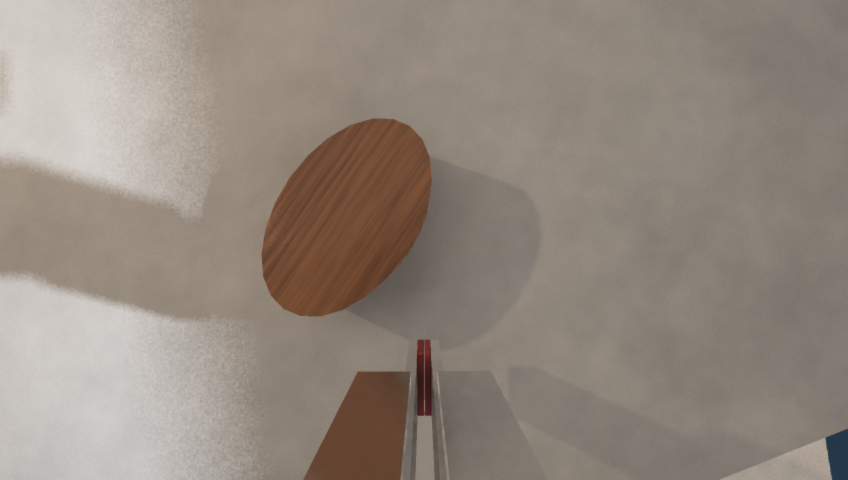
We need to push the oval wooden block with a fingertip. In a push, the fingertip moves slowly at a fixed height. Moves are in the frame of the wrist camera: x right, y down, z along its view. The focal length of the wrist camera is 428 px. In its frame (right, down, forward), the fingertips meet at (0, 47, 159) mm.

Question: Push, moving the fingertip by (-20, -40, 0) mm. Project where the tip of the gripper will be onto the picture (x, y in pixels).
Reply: (370, 258)

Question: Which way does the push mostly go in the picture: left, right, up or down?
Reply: up

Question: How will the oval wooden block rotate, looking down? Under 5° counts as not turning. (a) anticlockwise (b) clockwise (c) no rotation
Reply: c
